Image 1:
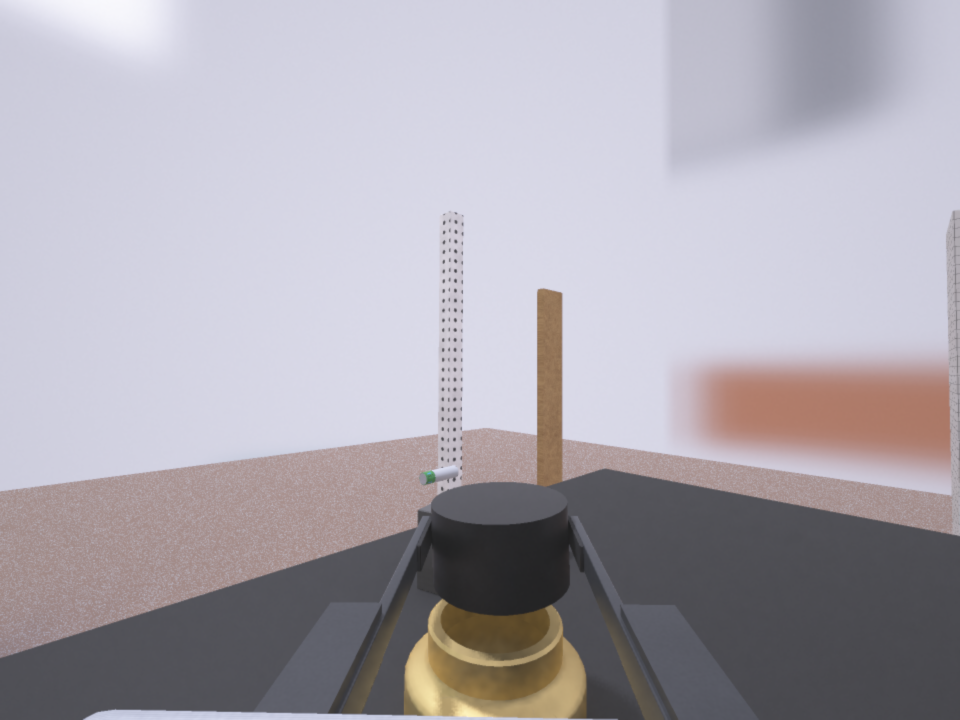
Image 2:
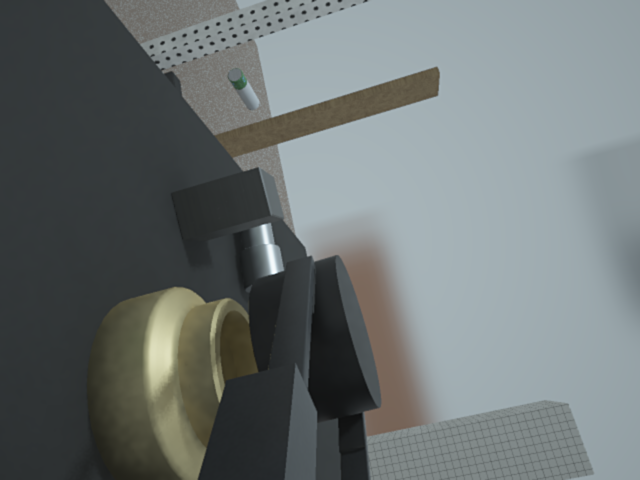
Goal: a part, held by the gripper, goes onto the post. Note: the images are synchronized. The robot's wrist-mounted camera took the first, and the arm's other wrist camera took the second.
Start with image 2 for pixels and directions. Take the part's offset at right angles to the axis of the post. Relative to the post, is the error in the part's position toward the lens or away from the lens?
Away from the lens
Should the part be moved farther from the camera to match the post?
No
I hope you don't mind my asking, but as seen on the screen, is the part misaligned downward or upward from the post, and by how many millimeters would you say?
Upward, 4 mm
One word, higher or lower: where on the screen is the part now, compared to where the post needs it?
higher
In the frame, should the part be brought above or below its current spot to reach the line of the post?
Below
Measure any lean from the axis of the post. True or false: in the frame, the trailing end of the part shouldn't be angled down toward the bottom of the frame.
False
